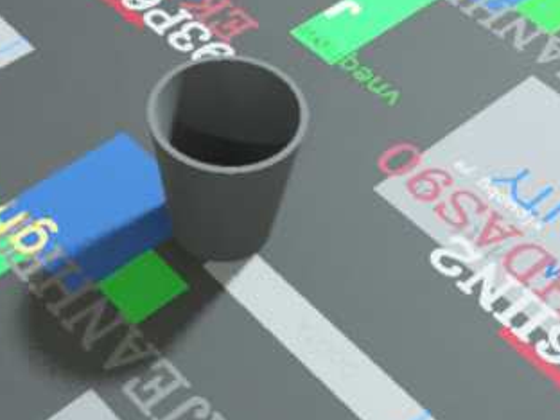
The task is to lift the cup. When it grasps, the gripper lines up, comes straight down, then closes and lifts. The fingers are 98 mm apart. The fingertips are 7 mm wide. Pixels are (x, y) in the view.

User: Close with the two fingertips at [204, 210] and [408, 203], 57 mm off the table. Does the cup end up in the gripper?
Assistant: No.
